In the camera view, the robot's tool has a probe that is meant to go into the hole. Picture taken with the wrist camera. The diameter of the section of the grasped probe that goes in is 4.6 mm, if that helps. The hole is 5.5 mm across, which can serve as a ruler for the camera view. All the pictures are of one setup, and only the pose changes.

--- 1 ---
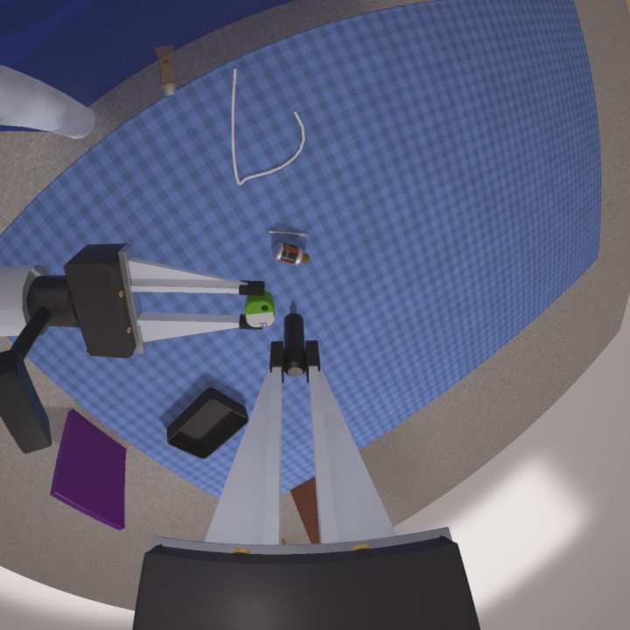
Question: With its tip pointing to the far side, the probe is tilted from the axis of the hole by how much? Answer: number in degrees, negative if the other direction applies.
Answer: -6
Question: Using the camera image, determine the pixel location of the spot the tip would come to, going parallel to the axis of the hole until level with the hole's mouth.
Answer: (291, 279)

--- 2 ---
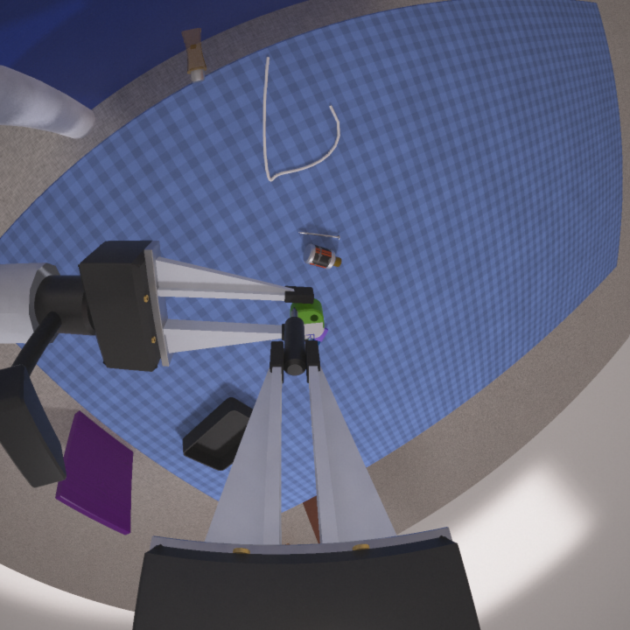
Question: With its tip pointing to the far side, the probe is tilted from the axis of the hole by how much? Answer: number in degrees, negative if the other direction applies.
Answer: 0
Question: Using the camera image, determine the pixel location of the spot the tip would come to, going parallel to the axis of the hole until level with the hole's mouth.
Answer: (294, 307)

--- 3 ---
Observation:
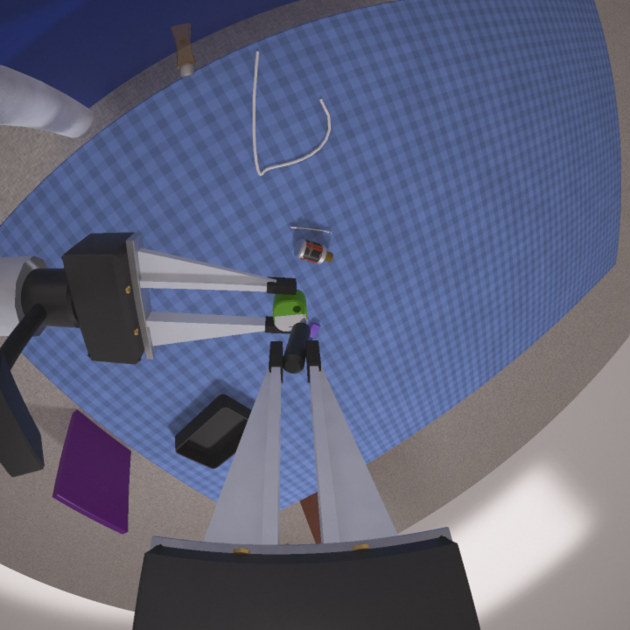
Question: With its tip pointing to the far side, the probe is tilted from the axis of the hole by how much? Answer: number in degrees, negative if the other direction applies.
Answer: 10
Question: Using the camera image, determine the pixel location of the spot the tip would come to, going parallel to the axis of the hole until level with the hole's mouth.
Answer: (304, 317)

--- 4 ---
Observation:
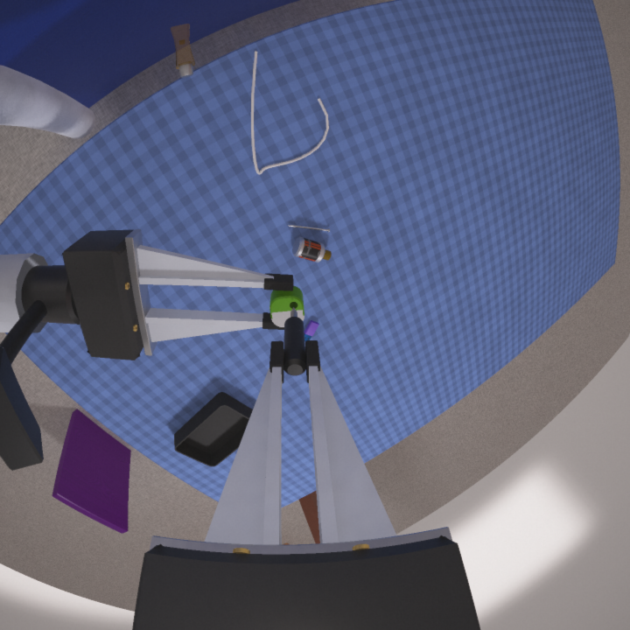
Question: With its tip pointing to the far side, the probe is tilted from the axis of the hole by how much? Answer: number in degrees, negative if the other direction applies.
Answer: 0
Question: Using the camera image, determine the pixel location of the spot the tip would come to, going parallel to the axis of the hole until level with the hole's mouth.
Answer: (293, 305)

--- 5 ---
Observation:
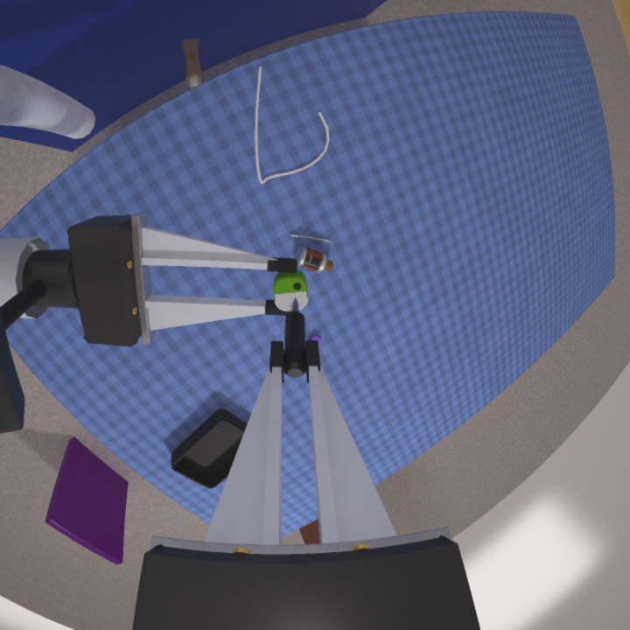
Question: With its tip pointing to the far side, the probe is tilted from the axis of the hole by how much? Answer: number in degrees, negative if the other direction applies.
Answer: -17
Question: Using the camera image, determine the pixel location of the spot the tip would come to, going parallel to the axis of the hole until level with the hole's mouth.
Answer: (295, 293)

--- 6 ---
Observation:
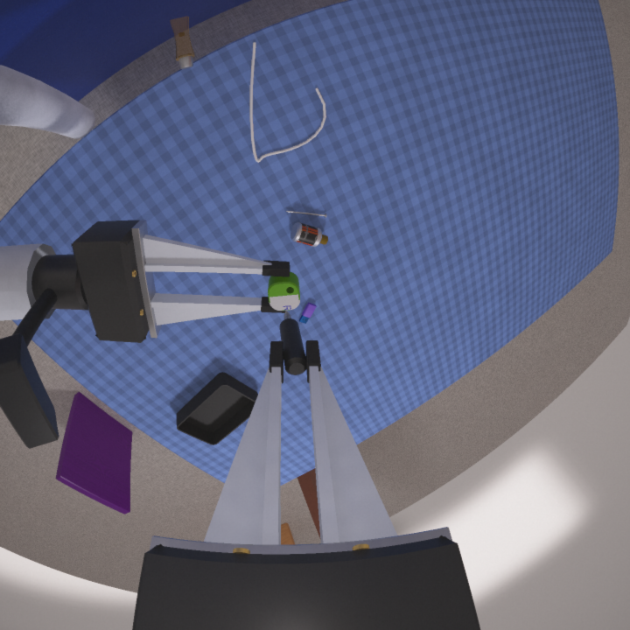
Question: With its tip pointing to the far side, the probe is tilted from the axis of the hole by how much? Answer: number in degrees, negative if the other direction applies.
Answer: 6
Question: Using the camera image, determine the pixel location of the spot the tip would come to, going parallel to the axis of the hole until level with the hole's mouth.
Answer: (286, 292)

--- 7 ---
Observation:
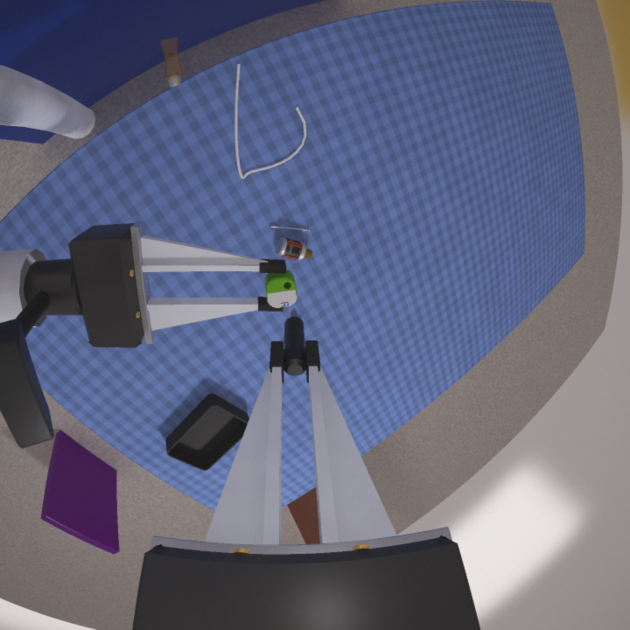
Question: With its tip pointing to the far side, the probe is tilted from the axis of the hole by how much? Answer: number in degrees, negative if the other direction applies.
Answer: -2
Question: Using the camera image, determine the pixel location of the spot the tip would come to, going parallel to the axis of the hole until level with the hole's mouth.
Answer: (290, 288)

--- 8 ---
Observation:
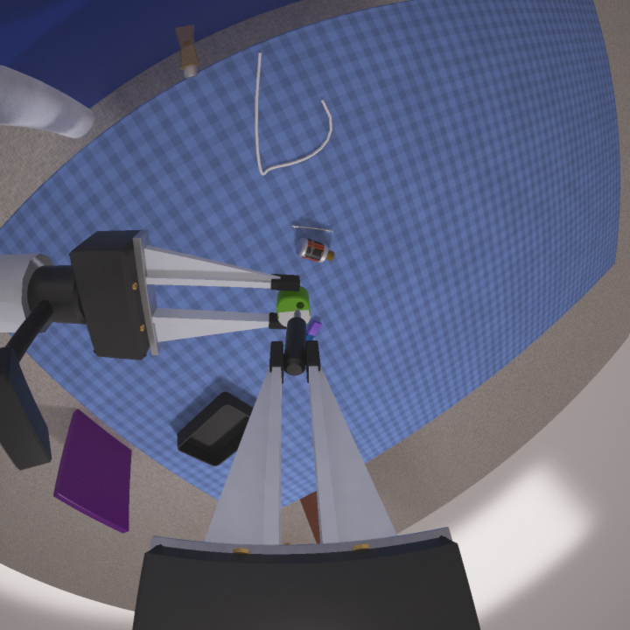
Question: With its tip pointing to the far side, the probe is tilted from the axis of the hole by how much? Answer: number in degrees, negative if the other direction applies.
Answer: 1
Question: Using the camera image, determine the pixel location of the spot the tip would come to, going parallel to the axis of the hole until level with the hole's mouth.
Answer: (297, 304)
